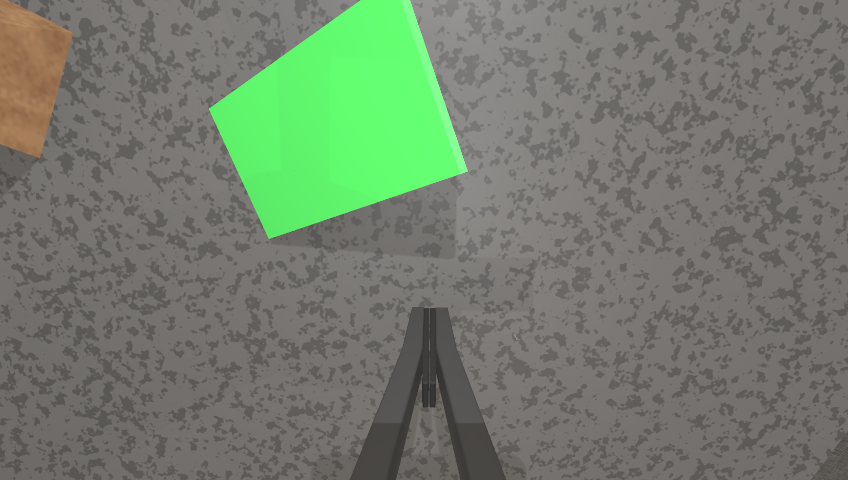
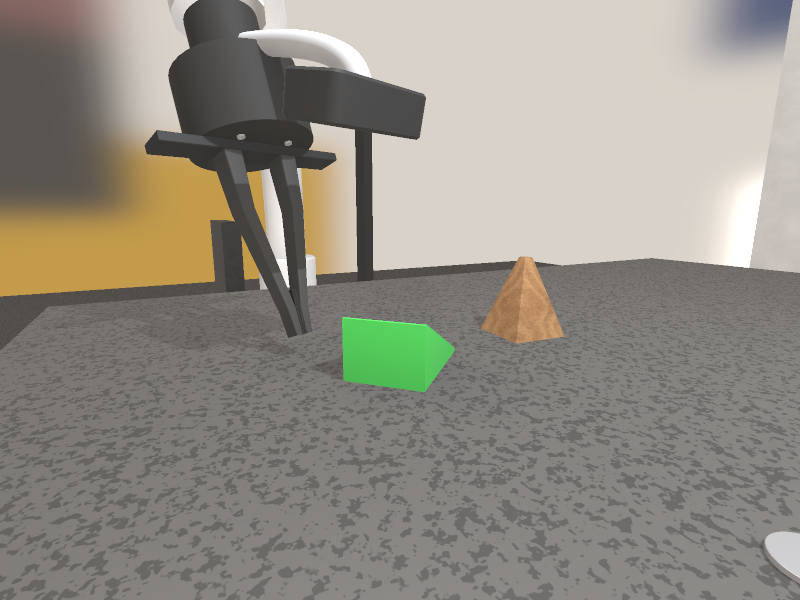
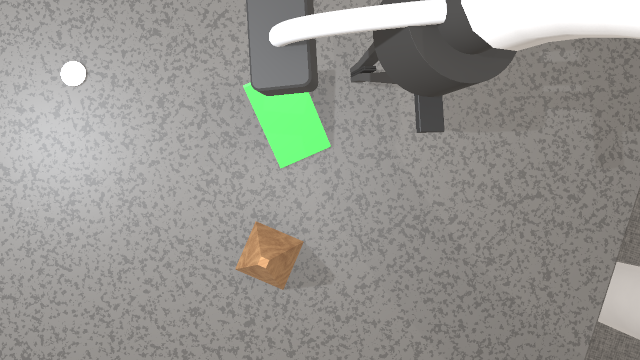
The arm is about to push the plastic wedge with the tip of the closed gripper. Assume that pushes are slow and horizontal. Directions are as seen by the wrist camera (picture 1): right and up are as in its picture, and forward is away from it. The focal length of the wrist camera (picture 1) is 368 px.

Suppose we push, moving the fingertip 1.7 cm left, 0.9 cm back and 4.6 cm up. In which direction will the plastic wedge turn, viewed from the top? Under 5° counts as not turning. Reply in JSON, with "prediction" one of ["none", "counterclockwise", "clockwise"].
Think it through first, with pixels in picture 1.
The push goes from (429, 319) to (376, 181).
In picture 1, it goes mostly up.
The center of mass is at (357, 125).
The push's line passes through the center of mass.
Pushing up, through the center of mass, slides it with almost no turn.
Answer: {"prediction": "none"}
